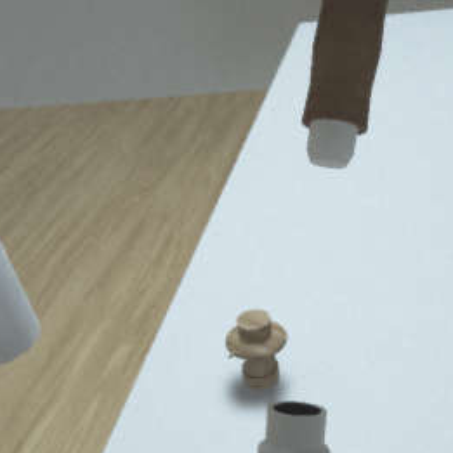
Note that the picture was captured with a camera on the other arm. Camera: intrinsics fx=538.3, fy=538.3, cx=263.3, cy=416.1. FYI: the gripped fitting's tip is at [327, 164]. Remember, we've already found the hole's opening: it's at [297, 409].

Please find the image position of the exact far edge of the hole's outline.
[297, 403]
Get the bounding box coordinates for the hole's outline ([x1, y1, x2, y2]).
[274, 402, 319, 415]
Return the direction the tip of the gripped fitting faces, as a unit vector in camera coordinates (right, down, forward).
[-0.15, 0.95, 0.26]
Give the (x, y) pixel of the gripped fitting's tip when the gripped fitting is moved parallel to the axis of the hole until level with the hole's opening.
[306, 415]
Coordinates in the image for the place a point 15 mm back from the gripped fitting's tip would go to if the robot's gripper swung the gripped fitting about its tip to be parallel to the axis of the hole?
[336, 68]
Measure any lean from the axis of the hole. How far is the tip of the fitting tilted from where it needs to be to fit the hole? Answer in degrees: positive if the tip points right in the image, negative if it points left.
-5°
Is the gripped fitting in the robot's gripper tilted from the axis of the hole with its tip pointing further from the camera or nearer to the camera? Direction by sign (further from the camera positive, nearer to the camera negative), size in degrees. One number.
-2
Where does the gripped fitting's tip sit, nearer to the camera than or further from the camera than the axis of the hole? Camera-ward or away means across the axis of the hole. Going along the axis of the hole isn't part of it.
nearer
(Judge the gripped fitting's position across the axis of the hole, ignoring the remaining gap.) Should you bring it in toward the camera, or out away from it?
Out away from it
